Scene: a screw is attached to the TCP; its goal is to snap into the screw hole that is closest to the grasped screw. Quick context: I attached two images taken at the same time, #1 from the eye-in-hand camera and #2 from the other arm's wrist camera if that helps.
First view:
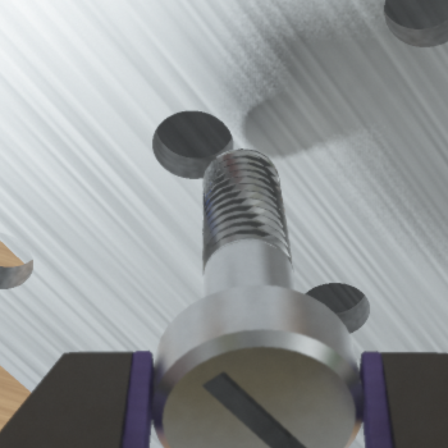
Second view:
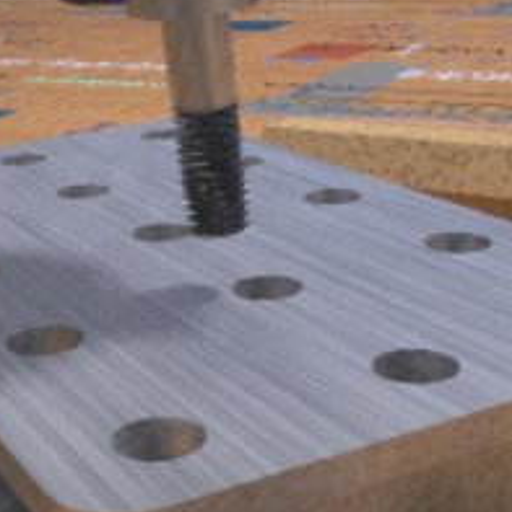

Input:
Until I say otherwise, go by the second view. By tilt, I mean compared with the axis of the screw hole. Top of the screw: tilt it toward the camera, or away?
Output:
Away
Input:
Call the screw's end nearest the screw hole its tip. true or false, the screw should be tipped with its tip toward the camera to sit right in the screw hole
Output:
true
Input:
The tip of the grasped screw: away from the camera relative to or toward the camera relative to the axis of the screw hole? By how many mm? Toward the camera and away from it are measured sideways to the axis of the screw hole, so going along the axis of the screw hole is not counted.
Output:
toward, 0.5 mm
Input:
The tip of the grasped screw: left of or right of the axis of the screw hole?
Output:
left
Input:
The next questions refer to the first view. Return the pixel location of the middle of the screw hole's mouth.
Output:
[192, 145]
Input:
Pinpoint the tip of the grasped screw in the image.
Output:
[241, 180]
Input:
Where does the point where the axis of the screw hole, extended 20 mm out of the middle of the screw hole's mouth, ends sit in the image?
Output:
[185, 220]
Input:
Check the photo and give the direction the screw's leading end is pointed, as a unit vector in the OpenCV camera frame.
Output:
[-0.03, -0.47, 0.88]
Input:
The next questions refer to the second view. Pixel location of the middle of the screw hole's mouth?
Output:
[266, 287]
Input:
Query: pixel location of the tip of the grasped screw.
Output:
[219, 229]
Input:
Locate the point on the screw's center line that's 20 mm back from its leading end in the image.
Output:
[206, 123]
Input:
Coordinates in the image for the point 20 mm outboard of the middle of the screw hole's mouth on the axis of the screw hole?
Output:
[262, 182]
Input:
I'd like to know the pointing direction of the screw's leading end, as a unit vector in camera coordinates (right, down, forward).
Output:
[0.13, 0.91, 0.39]
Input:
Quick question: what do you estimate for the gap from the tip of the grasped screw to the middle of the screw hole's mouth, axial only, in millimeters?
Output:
11.8 mm
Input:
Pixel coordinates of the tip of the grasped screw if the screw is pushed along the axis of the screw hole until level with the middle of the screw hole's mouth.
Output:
[222, 290]
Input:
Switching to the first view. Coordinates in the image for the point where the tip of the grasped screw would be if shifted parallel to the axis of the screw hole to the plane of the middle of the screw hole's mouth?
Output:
[241, 139]
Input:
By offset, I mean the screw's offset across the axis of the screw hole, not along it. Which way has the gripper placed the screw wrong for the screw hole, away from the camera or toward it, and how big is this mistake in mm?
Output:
Toward the camera, 1.8 mm.
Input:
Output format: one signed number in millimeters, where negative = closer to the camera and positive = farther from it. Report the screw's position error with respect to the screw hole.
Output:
-1.8
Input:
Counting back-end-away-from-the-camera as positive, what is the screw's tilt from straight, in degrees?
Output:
-4 degrees
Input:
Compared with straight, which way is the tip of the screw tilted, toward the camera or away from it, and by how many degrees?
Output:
Away from the camera, 4°
